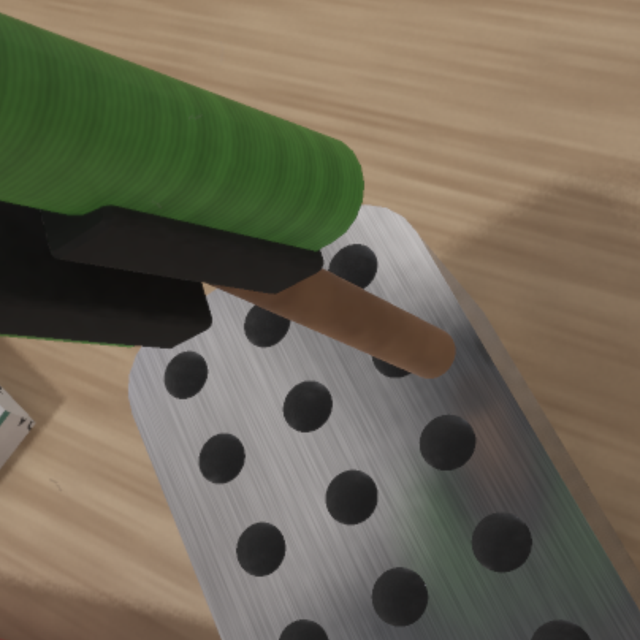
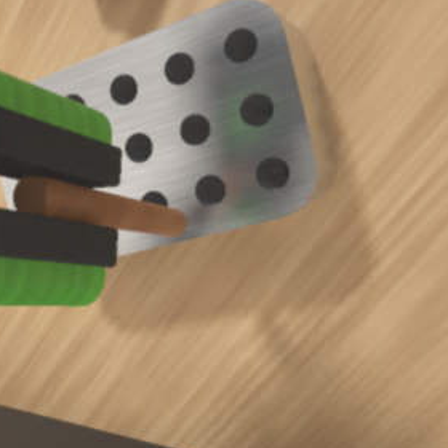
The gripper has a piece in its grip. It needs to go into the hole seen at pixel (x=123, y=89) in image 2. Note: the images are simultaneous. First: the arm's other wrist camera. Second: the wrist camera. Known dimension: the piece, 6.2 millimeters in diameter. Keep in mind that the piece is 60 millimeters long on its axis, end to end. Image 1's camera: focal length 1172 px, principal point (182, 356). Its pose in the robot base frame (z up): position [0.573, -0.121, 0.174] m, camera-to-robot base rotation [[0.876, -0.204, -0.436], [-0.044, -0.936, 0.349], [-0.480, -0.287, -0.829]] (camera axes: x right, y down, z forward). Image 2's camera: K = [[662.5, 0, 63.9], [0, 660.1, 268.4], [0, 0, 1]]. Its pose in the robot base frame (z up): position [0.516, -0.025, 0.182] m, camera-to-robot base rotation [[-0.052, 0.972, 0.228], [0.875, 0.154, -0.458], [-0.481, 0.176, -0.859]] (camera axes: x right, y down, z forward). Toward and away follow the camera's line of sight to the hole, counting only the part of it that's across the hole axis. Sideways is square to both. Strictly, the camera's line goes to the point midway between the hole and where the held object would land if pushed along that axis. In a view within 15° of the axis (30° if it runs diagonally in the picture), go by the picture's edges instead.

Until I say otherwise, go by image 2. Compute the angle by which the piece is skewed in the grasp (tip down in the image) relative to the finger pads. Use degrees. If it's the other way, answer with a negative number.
-2
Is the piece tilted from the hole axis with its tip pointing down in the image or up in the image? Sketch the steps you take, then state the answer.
Tip at (174, 222)
50 mm back along its center line: (63, 202)
If it were straight, that would be at (65, 260)
The difference has a component of 57.4 px up in the image
At about 6.4 px/mm, that's 57.4 / 6.4 = 9.0 mm
Its back end leans asin(9.0 / 50) = 10° that way, so its tip points down in the image
Answer: Down
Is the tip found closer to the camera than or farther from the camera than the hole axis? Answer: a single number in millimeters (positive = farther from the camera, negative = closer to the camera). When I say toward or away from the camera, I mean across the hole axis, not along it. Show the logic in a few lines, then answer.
Image 2: tip at (174, 222), hole at (123, 89)
Image 1: tip at (432, 354), hole at (260, 549)
Let g be the gap along the axis, d the offset away from image 2's camera, and s the offset downward in image 2
s ≈ 30.8 mm
In image 2 it looks -15.5 mm out along the axis: 0.41 g + 0.89 d - 0.21 s = -15.5
In image 1 it looks -12.0 mm out along the axis: 0.45 g - 0.49 d - 0.75 s = -12.0
Solving: g = 9.1 mm, d = -14.3 mm
Answer: -14.3
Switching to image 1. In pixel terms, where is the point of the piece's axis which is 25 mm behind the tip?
(320, 301)
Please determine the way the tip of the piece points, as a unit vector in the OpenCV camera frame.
[0.63, 0.22, 0.75]
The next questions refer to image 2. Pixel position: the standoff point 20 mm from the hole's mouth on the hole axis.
(85, 84)
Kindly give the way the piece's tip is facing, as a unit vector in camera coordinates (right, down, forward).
[0.49, 0.00, 0.87]
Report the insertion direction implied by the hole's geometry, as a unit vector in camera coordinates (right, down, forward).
[0.48, -0.18, 0.86]
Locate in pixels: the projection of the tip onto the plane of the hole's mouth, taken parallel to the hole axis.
(187, 218)
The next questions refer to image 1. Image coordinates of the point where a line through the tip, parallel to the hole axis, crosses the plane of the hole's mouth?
(454, 374)
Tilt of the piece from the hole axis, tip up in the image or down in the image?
Up
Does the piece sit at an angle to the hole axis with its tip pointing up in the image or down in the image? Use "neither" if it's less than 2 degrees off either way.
Up
